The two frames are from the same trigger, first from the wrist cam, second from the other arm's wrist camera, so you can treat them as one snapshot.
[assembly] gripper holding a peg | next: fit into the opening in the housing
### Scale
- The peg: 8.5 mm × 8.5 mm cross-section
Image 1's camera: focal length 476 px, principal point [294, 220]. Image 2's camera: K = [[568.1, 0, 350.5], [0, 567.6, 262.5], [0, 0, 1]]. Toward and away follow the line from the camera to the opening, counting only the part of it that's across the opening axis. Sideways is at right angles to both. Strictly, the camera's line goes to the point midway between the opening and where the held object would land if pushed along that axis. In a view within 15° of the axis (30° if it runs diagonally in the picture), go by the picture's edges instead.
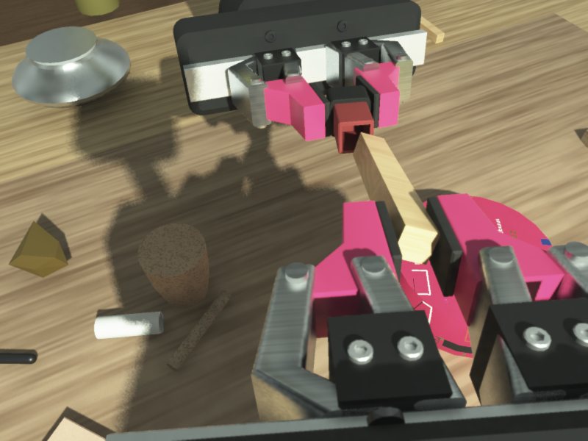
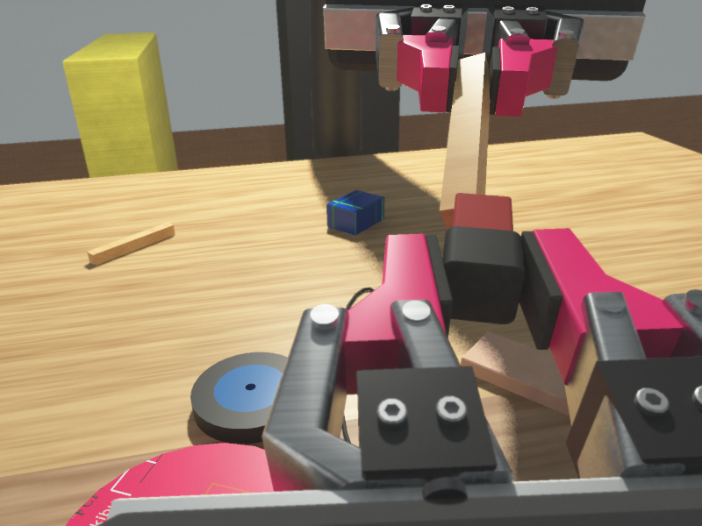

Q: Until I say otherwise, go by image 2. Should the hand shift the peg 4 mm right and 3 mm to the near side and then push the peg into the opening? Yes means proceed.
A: No. Tilt the peg's back end 10° to the far side, pivoting on its leading end. Turn it 19° counterclockwise, as seen from its back end. Then make that move, and push it straight in.
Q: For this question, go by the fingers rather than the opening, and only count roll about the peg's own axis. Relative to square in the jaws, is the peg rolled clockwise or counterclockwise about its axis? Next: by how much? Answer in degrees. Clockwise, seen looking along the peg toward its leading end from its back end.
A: Clockwise, 19°
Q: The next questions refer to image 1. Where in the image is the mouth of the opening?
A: [356, 137]
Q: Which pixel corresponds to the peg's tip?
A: [368, 146]
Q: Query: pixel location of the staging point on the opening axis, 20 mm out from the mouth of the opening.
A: [365, 168]
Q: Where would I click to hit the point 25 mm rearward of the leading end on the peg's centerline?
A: [381, 173]
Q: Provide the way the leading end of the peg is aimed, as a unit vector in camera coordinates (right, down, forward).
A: [-0.02, -0.47, 0.88]
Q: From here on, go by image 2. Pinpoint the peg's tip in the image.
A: [461, 220]
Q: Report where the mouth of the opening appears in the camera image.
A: [480, 216]
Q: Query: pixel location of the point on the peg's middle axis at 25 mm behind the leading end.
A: [467, 154]
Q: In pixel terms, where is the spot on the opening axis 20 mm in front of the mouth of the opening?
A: [481, 172]
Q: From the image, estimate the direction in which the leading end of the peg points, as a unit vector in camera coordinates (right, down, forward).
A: [-0.18, 0.75, -0.63]
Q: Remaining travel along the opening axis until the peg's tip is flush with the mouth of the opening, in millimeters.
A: 2 mm
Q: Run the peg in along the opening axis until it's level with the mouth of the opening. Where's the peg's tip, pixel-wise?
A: [461, 224]
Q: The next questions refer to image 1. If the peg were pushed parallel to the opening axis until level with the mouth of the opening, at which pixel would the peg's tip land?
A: [367, 144]
